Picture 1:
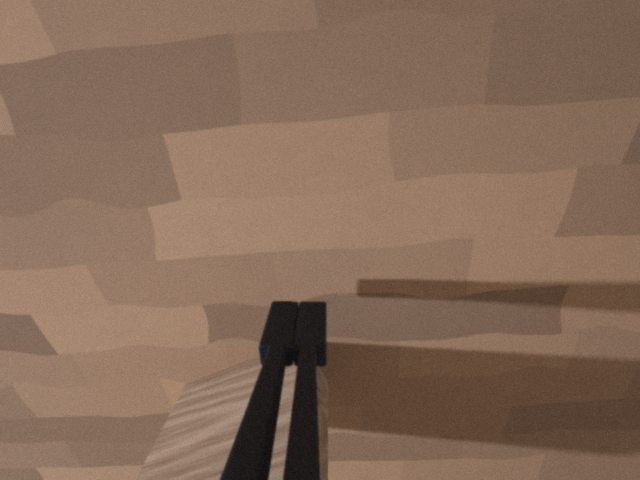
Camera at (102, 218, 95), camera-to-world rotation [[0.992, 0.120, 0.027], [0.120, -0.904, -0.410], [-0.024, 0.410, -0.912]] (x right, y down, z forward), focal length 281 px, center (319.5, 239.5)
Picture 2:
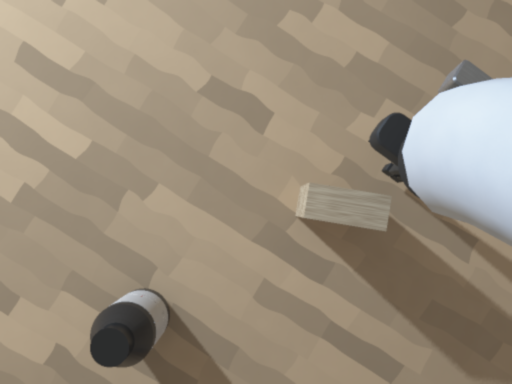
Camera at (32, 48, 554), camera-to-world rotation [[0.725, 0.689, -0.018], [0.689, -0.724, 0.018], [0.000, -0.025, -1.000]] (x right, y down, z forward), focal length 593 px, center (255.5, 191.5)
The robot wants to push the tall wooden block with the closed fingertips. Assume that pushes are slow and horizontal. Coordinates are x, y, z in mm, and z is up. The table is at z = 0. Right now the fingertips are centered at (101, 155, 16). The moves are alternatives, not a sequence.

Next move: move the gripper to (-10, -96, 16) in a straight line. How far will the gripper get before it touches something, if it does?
About 22 mm

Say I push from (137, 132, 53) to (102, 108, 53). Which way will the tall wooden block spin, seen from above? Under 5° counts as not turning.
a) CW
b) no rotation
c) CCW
b

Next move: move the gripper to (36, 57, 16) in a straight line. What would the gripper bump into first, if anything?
The tall wooden block

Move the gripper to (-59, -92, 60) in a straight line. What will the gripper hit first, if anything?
The tall wooden block
